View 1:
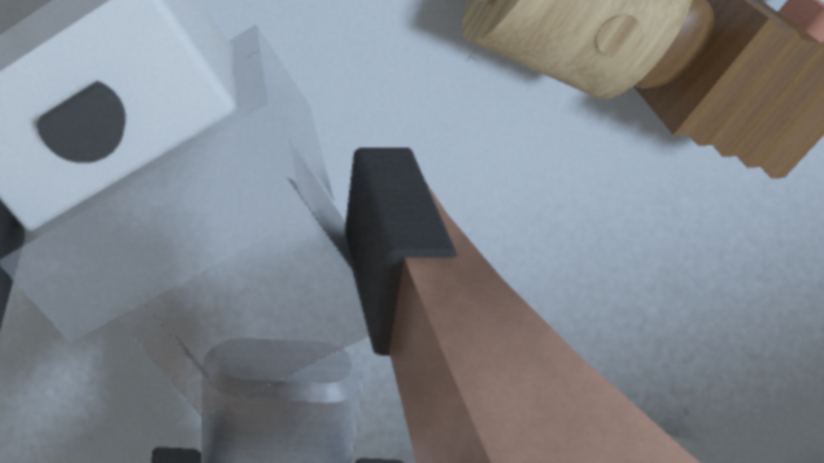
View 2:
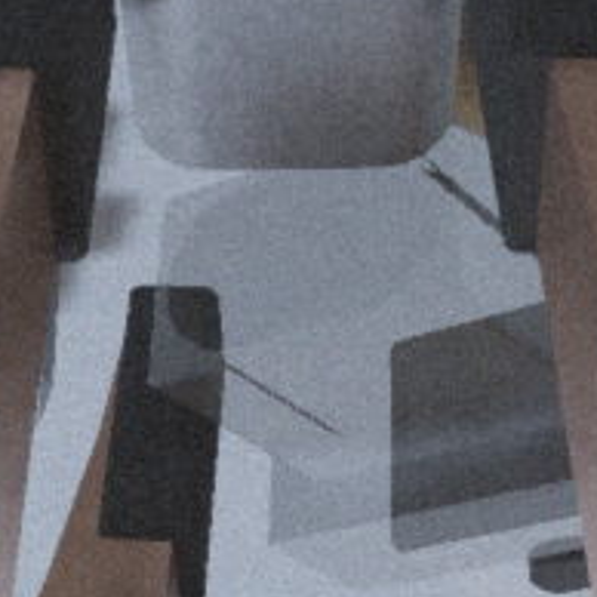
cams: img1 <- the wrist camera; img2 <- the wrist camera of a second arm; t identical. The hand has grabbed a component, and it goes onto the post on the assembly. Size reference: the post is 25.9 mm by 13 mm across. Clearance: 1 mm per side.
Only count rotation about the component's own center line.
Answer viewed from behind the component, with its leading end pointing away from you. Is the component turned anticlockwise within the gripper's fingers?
no
